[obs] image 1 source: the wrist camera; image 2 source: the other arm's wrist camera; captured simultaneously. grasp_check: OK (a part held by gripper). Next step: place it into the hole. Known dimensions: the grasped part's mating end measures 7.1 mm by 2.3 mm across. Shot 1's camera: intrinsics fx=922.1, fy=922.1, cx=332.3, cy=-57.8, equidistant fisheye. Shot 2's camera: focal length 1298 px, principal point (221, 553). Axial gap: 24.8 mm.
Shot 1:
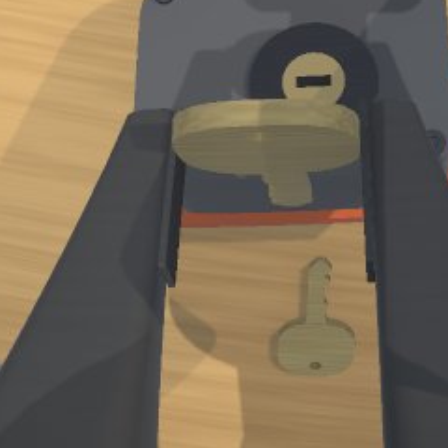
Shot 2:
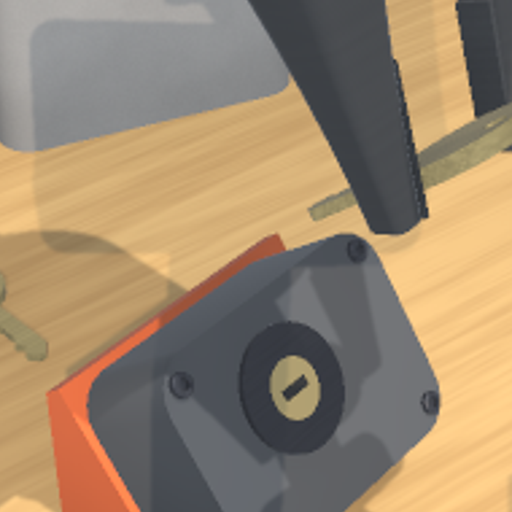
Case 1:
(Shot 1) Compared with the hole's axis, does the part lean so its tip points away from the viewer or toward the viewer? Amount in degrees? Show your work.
Tip at (292, 199)
30 mm back along its center line: (274, 155)
If it were straight, that would be at (272, 145)
The difference has a component of 9.6 px toward the viewer
At about 6.72 px/mm, that's 9.6 / 6.72 = 1.4 mm
Its back end leans asin(1.4 / 30) = 3° that way, so its tip points away from the viewer
=> 3 degrees away
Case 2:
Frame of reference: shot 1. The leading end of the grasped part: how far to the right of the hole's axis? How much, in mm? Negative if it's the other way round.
-9.3
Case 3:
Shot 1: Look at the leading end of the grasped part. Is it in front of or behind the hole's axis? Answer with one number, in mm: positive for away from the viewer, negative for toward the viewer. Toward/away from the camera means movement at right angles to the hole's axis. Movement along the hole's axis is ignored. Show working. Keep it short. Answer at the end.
Shot 1: tip at (292, 199), hole at (313, 81)
Shot 2: tip at (313, 212), hole at (295, 388)
Let g be the gap along the axis, d the offset away from shot 1's camera, and s the offset to the right in shot 1
s ≈ -9.3 mm
In shot 1 it looks -19.3 mm out along the axis: 0.38 g + 0.92 d + 0.06 s = -19.3
In shot 2 it looks 9.0 mm out along the axis: 0.66 g + 0.43 d - 0.62 s = 9.0
Solving: g = 24.9 mm, d = -30.6 mm
=> -30.6
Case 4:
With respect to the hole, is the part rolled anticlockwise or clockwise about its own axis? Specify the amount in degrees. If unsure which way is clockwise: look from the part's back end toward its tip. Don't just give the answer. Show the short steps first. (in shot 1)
Across its tip, its midline runs from (286, 199) to (298, 199)
Matched to the hole, that would run from (286, 199) to (298, 199)
So it's rolled about 0°
=> 0 degrees
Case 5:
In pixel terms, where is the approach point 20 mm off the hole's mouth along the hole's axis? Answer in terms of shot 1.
(305, 41)
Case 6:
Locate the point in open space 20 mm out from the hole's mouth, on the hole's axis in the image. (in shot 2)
(362, 375)
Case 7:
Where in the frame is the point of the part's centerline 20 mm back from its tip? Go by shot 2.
(388, 180)
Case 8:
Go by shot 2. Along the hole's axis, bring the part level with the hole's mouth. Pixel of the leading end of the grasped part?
(230, 241)
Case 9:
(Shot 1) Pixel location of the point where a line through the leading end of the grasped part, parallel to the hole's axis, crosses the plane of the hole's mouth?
(304, 231)
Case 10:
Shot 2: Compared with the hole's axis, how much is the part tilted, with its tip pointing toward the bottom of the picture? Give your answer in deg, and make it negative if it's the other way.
2
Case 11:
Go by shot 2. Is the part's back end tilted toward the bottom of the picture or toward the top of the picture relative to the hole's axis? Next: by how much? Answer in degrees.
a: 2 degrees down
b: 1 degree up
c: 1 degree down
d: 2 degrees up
d
